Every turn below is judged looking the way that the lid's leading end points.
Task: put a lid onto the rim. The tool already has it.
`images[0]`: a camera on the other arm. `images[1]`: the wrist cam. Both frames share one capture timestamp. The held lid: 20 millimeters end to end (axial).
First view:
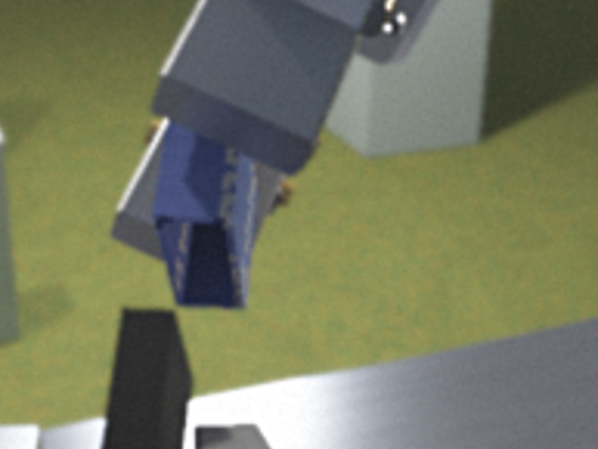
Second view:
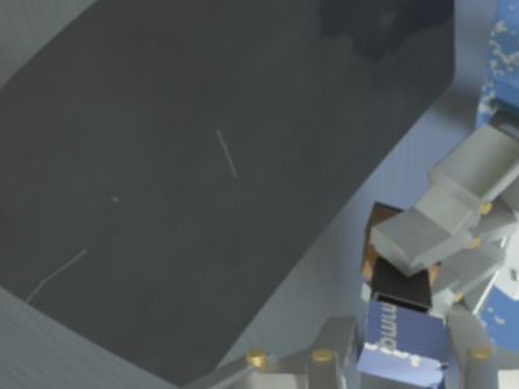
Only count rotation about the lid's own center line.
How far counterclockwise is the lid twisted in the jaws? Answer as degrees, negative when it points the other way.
-20
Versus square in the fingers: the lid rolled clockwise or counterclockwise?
Clockwise
